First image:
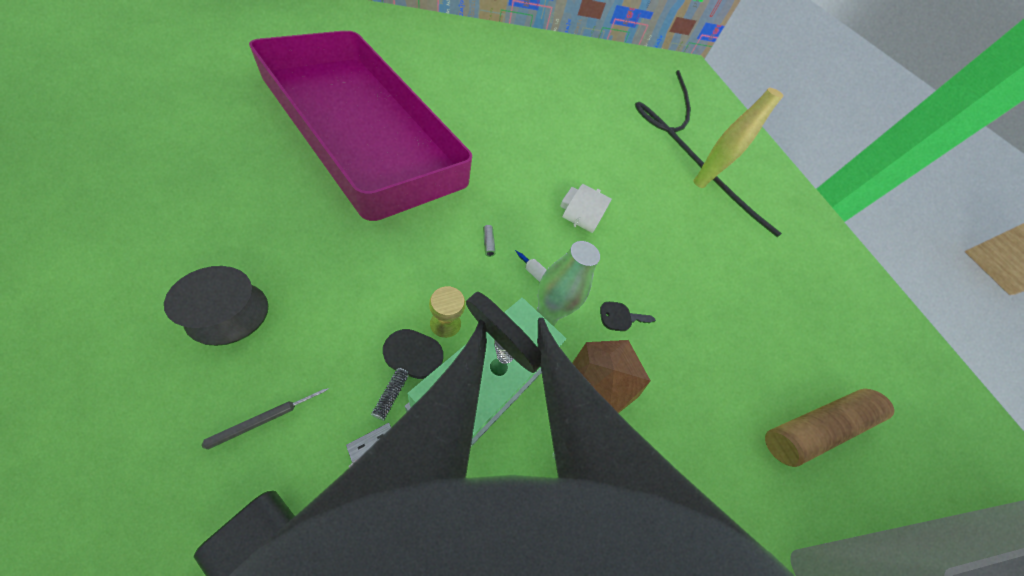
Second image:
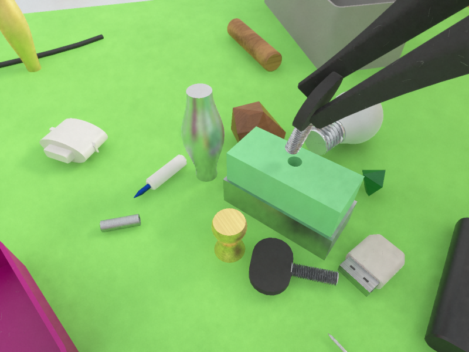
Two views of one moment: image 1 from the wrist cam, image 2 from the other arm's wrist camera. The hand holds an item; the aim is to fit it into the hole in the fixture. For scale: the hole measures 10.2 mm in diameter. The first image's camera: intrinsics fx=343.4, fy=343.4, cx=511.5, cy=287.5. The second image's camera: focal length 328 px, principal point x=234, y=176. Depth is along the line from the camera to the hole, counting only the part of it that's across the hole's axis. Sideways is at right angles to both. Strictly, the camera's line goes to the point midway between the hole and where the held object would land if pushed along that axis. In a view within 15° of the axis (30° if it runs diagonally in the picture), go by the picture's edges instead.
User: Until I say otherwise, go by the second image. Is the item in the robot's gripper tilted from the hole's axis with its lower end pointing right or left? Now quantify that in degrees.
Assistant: Left, 13°

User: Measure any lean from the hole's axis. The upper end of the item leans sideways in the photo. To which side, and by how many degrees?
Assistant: Right, 13°

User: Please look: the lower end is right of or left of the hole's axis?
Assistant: Left

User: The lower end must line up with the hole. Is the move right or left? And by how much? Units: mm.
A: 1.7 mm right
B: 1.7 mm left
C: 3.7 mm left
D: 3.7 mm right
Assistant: D

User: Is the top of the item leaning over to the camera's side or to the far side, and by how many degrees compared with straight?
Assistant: To the camera's side, 7 degrees.
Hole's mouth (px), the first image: x=498, y=366
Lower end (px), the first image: x=505, y=354
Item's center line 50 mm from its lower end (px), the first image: x=503, y=328
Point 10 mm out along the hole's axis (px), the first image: x=502, y=360
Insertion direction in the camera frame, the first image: [-0.20, 0.52, 0.83]
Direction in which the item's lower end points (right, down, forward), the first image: [0.00, 0.39, 0.92]
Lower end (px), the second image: x=291, y=149
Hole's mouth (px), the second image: x=294, y=161
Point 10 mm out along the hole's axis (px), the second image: x=296, y=151
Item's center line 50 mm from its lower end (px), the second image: x=321, y=95
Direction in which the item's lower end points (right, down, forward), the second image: [-0.19, 0.52, 0.83]
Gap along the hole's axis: 10.4 mm
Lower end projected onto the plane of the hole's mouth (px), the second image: x=289, y=159
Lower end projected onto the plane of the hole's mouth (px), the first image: x=502, y=361

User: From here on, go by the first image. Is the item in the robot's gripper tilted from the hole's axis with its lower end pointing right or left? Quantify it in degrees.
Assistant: Right, 6°

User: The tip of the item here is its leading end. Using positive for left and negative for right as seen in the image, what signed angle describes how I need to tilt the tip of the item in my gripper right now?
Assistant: 6°
